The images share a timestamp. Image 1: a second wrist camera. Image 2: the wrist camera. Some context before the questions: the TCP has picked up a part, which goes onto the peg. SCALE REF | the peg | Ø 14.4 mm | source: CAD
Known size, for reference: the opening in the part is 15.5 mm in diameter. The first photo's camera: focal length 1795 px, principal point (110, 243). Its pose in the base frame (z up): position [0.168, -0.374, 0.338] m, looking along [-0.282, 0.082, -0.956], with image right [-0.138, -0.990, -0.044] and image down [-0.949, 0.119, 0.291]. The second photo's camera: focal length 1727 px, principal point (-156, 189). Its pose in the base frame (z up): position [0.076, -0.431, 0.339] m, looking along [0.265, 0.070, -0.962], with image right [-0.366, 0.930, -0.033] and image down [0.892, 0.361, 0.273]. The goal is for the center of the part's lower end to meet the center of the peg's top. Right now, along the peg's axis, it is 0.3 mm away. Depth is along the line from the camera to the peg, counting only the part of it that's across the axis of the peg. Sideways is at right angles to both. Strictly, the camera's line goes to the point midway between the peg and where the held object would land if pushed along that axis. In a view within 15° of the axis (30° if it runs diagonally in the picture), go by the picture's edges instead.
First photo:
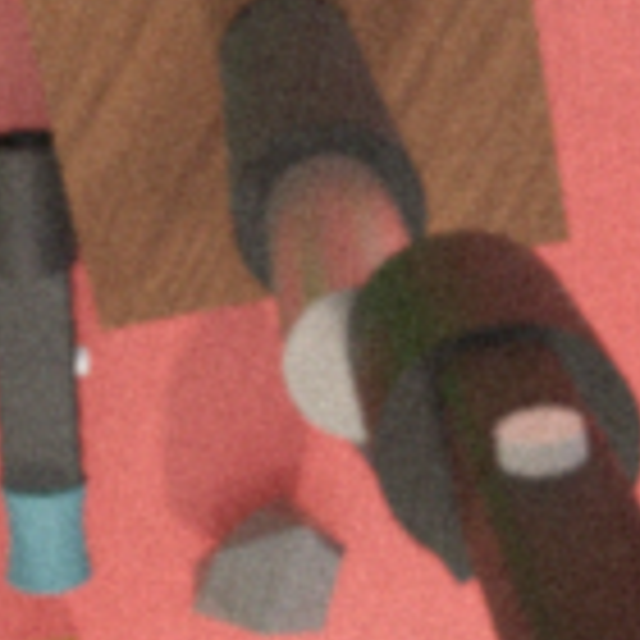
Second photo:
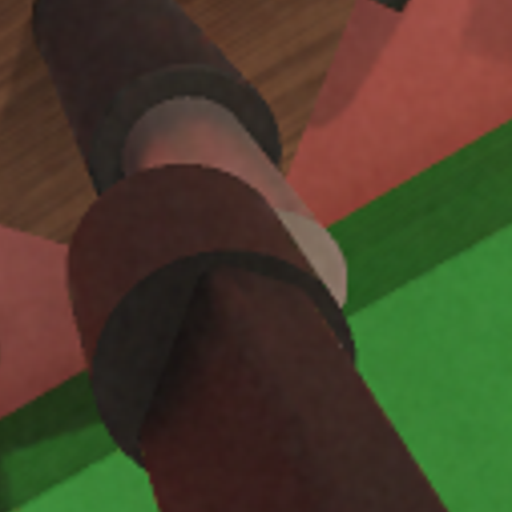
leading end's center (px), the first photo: (460, 339)
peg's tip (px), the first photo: (367, 364)
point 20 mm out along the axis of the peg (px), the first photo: (391, 457)
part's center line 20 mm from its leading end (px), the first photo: (498, 427)
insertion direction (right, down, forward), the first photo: [0.04, -0.29, 0.96]
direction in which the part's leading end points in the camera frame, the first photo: [0.04, -0.28, 0.96]
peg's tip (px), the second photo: (266, 286)
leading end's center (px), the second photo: (177, 268)
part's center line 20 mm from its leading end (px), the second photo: (214, 351)
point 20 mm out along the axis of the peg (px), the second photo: (317, 369)
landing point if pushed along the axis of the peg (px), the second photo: (176, 267)
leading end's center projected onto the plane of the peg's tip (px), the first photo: (459, 338)
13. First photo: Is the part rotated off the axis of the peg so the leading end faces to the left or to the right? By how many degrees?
0°
